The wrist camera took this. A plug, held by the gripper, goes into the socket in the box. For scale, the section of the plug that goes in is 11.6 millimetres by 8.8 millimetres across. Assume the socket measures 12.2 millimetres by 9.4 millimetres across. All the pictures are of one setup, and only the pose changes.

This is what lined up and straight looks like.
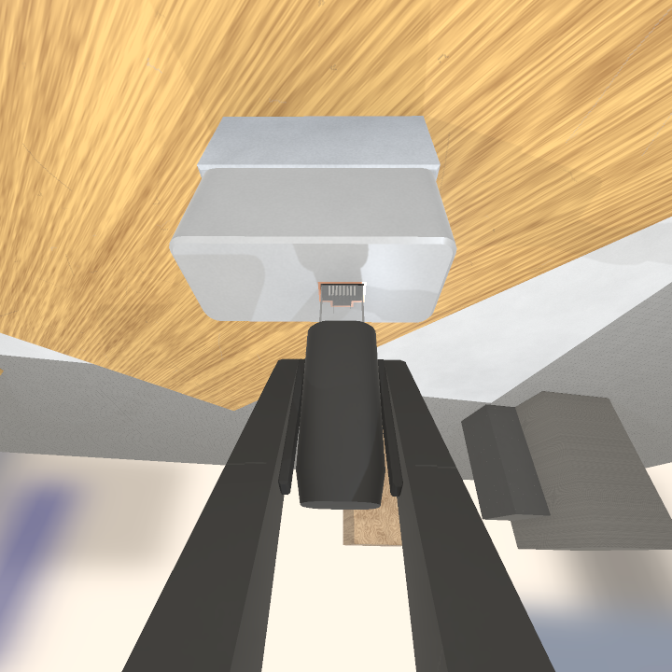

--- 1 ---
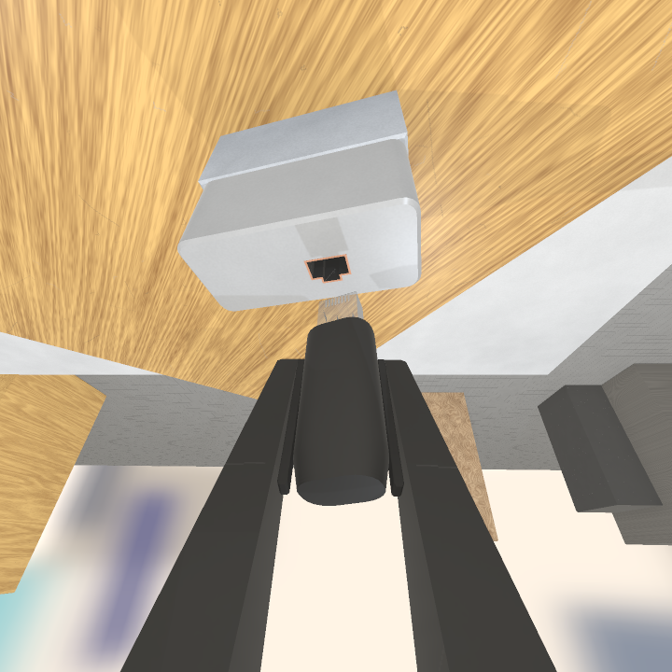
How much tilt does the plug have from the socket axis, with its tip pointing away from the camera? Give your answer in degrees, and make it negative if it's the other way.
+13

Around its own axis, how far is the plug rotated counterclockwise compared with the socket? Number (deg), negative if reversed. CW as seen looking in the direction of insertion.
+7

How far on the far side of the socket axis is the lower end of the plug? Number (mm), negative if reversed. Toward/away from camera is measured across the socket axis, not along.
+2.9

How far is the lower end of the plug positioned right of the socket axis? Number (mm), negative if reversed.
+4.3

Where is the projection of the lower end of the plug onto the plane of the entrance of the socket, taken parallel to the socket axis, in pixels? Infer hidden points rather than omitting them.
[341, 274]

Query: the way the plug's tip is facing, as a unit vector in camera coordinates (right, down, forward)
[0.01, -0.67, 0.75]

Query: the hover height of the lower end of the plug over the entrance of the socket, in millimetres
12.8 mm

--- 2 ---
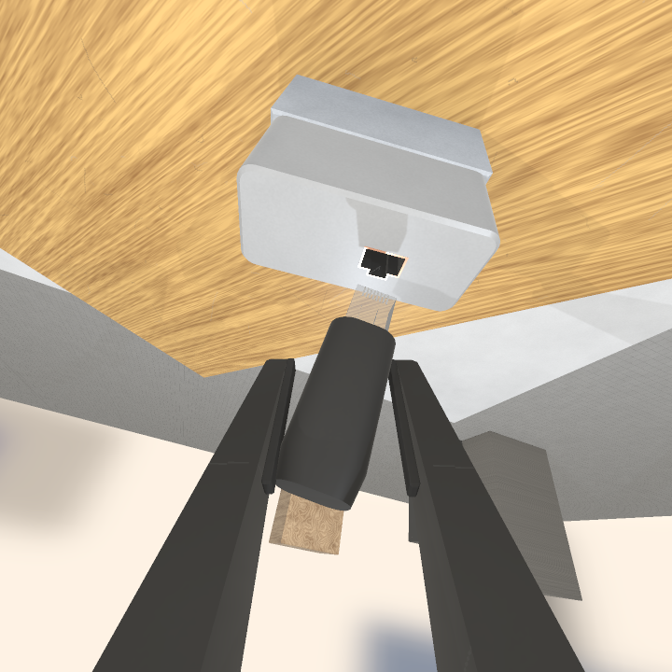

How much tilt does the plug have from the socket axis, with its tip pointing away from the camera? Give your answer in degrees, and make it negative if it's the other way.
+2

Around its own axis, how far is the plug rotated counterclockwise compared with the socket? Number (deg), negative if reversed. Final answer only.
0

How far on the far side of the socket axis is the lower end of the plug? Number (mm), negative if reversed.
+3.2

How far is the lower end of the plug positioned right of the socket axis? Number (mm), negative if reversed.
-1.4

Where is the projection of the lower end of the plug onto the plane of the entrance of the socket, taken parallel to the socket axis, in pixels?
[377, 270]

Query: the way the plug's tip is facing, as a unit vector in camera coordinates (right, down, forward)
[0.29, -0.75, 0.60]

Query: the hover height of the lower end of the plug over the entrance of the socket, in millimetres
12.0 mm
